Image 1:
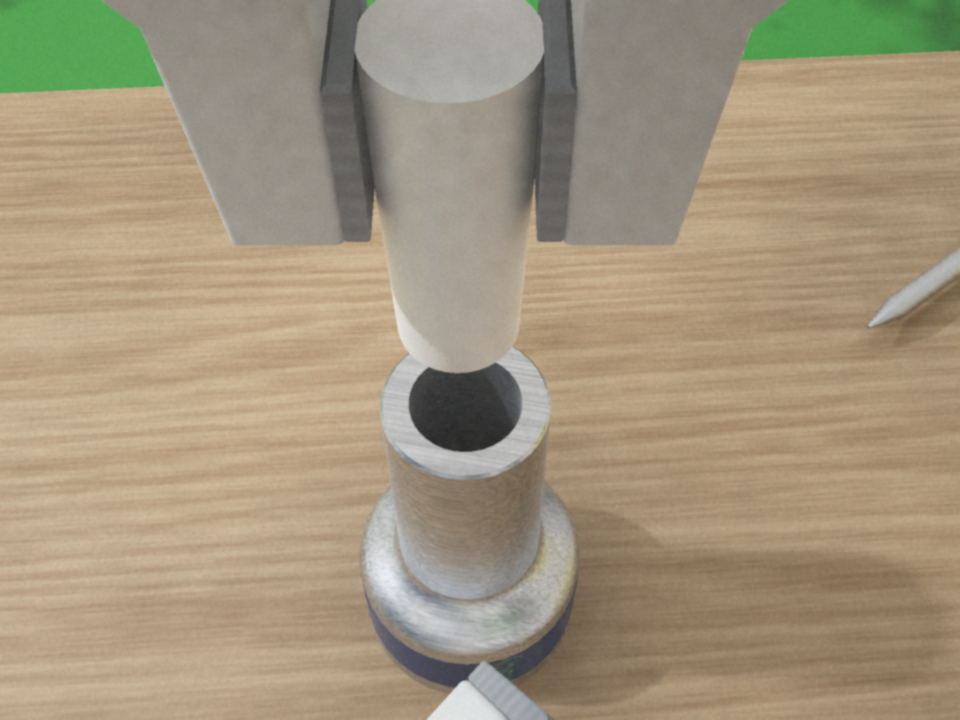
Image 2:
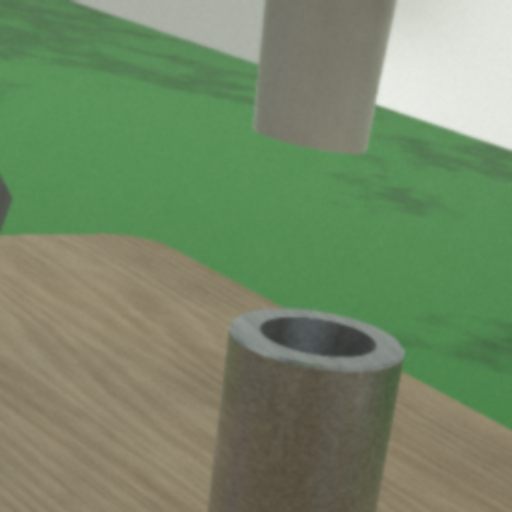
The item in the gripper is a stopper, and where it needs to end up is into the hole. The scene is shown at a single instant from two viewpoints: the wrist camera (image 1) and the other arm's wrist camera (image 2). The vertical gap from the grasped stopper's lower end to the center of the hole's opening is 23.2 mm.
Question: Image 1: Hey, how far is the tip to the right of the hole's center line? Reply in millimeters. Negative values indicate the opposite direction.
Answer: 0

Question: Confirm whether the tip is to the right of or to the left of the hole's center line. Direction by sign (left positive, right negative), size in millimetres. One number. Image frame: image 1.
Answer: 0

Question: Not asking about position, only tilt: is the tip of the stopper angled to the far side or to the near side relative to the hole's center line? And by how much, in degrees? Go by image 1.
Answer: near side, 1 degree

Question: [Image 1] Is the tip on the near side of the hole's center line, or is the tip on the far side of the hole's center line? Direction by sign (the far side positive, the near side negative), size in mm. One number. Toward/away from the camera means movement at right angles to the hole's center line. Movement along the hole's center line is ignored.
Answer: -5

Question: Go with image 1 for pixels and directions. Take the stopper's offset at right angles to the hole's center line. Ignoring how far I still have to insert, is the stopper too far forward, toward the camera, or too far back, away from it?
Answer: It's too far forward.
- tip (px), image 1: (458, 322)
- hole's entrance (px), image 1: (465, 402)
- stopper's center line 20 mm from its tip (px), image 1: (454, 185)
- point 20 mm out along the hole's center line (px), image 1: (462, 303)
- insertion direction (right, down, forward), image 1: [0.00, 0.56, 0.83]
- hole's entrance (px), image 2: (318, 336)
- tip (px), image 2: (310, 139)
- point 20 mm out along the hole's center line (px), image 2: (343, 170)
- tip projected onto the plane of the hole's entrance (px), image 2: (282, 337)
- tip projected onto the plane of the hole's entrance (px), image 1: (462, 437)

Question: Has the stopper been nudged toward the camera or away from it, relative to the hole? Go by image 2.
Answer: Toward it

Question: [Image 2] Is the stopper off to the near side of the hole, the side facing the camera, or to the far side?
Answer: near

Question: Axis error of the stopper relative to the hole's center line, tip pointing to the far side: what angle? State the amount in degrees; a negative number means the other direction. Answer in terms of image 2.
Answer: -1
